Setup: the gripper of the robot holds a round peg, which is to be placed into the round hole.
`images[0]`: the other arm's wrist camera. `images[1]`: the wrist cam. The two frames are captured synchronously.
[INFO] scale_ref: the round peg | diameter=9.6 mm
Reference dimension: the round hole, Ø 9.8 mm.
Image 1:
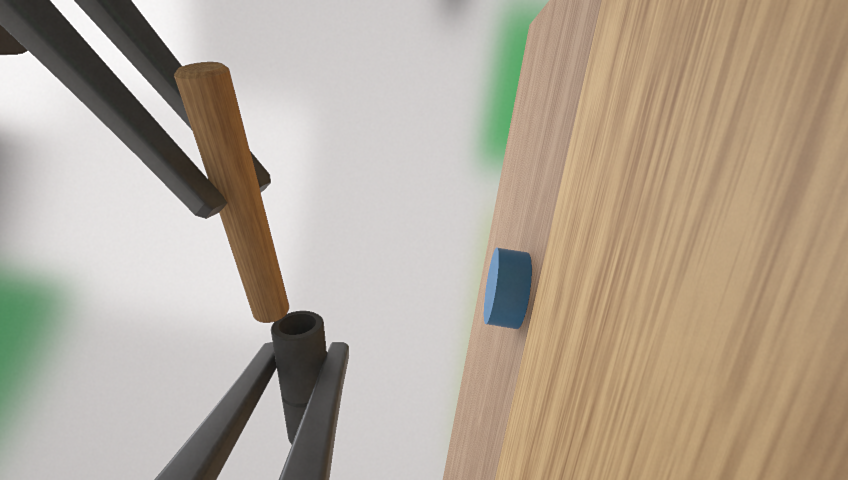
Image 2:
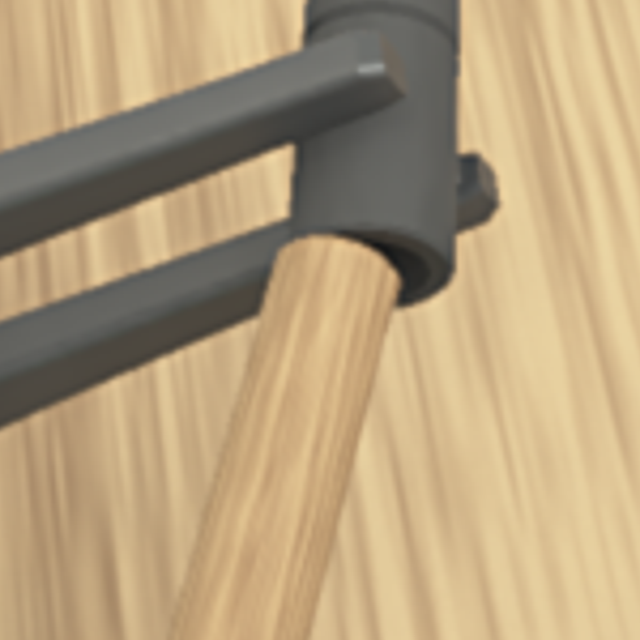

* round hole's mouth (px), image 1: (297, 324)
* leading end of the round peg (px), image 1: (271, 312)
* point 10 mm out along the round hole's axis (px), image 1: (293, 291)
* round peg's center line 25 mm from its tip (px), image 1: (249, 235)
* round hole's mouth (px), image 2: (370, 272)
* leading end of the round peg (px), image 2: (340, 261)
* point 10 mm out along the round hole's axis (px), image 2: (365, 381)
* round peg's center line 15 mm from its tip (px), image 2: (292, 439)
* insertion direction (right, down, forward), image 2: [-0.03, -0.85, 0.53]
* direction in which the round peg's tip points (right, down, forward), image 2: [0.17, -0.86, 0.48]
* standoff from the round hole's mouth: 3 mm
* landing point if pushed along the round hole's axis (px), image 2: (342, 228)
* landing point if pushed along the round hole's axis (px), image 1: (273, 321)
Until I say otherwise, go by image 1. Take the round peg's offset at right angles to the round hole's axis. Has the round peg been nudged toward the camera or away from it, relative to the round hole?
Away from it
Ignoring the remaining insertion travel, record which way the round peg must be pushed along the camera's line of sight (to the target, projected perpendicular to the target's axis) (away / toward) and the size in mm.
Toward, 3 mm
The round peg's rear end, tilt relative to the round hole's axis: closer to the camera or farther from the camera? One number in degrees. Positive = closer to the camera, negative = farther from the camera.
11
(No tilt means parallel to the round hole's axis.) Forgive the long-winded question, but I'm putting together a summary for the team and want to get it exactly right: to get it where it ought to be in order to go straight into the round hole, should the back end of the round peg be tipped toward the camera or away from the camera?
Away
